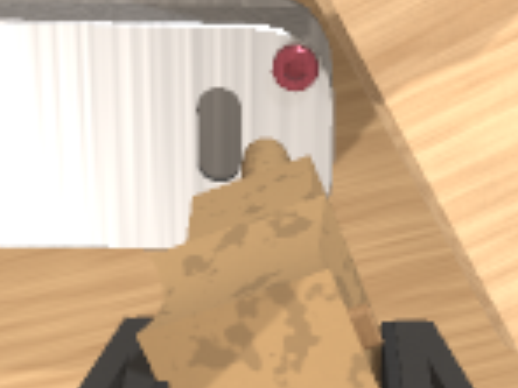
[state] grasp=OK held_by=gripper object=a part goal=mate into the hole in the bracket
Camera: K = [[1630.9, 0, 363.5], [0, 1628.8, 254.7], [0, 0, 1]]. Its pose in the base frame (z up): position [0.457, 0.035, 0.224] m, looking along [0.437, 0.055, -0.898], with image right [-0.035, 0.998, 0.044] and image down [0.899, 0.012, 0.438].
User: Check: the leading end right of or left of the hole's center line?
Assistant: right

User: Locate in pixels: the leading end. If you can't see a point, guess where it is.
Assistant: [277, 184]

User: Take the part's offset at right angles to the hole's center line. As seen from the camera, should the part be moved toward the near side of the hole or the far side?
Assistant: far

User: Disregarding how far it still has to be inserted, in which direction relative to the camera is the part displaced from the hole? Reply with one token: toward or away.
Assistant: toward

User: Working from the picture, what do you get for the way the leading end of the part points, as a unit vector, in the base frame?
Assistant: [0.01, 0.00, -1.00]

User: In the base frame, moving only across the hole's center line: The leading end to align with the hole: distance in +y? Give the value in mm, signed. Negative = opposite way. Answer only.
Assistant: -7.9

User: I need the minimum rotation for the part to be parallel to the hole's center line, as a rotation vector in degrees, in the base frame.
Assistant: [0, 1, 0]

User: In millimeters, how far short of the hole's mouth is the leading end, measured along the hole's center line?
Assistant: 18.7 mm

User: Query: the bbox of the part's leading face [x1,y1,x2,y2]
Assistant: [244, 138, 309, 229]

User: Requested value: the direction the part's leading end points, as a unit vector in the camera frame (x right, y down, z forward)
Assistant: [-0.04, -0.43, 0.90]

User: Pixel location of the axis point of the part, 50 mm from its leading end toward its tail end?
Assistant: [273, 382]

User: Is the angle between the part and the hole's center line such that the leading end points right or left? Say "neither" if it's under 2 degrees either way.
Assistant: neither

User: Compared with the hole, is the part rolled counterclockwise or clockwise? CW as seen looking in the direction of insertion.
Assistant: counterclockwise

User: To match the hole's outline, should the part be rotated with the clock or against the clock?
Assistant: with

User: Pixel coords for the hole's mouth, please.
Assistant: [219, 135]

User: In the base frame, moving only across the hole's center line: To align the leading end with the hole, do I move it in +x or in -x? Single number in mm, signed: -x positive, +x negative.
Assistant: -0.9

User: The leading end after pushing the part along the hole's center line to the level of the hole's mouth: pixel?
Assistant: [277, 130]

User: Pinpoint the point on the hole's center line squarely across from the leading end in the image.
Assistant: [214, 190]

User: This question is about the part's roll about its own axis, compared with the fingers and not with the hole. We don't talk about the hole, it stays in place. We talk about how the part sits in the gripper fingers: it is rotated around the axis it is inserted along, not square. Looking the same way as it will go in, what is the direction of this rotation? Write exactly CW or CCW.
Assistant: CCW

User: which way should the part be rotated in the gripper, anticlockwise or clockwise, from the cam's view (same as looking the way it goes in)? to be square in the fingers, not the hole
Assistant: clockwise
